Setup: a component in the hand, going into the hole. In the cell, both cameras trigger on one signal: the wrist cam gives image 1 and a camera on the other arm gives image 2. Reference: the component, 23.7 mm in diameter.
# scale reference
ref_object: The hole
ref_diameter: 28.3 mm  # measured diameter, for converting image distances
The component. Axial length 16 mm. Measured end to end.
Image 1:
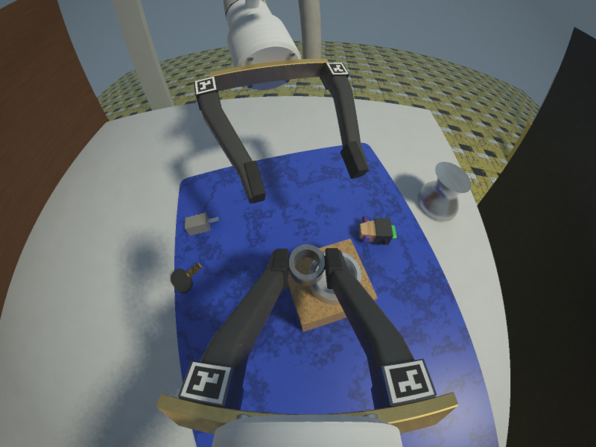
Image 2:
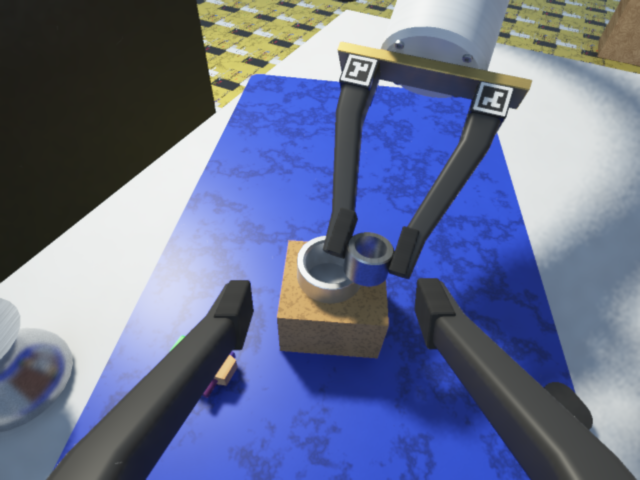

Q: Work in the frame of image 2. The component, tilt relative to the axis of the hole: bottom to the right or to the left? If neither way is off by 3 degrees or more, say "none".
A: none
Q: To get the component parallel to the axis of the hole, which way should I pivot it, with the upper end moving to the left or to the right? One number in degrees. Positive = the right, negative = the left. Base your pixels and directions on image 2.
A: -1.5
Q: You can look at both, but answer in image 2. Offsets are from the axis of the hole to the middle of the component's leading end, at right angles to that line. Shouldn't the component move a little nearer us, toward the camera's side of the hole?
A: No
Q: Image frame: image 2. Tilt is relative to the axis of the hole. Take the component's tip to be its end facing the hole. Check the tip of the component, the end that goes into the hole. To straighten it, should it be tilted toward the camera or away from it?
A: Away from it
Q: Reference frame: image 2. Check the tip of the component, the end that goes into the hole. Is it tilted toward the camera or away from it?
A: Toward the camera
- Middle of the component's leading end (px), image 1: (306,268)
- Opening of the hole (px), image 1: (335,274)
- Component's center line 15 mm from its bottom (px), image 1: (306,262)
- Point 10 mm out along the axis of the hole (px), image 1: (337,268)
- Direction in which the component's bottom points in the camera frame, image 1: [0.03, 0.44, 0.90]
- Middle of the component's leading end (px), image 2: (365,269)
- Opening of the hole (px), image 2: (331,260)
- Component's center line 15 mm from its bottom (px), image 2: (370,248)
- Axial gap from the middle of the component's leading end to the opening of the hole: 5.4 mm
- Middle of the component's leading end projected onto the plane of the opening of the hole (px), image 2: (364,275)
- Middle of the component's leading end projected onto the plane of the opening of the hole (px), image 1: (307,271)
